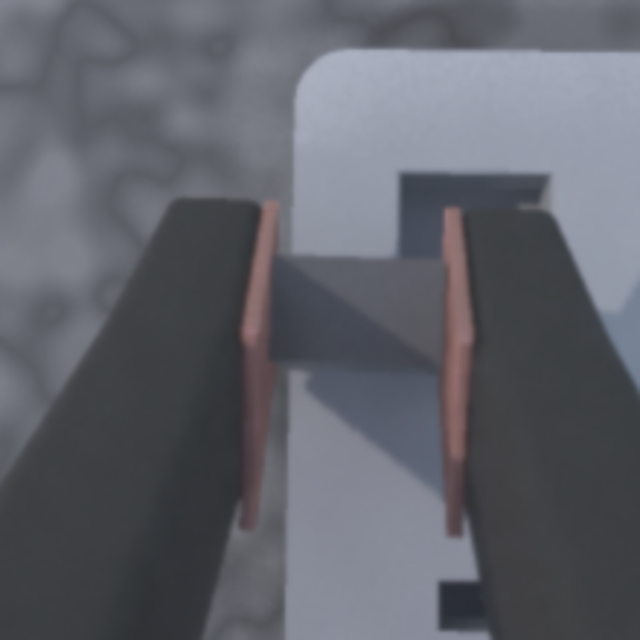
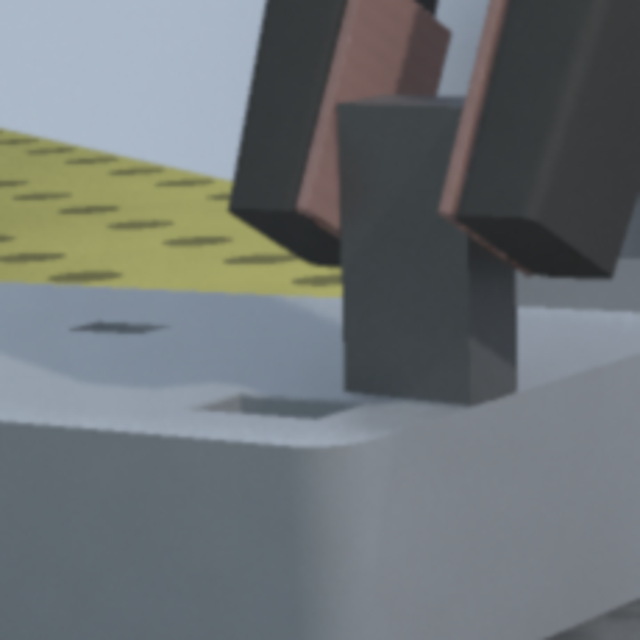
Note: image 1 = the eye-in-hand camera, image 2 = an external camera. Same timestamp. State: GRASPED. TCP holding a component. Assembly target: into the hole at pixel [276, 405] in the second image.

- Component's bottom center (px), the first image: (363, 327)
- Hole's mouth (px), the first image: (475, 220)
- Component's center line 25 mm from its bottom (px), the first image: (357, 311)
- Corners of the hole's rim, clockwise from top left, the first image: (399, 172), (551, 174), (552, 269), (399, 267)
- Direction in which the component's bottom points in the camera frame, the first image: [0.02, 0.24, 0.97]
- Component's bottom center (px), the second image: (430, 391)
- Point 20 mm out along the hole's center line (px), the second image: (266, 196)
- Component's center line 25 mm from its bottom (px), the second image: (425, 129)
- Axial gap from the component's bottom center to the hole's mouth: 0.3 mm
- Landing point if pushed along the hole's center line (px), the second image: (430, 395)
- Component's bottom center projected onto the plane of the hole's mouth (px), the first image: (363, 327)

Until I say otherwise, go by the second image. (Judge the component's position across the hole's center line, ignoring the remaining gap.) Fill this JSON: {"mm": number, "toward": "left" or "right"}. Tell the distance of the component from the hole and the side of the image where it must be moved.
{"mm": 14.3, "toward": "left"}

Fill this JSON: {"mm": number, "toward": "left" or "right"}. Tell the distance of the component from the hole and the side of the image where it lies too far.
{"mm": 14.3, "toward": "right"}

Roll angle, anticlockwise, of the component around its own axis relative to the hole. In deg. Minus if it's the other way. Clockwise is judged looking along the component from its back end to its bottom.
-1
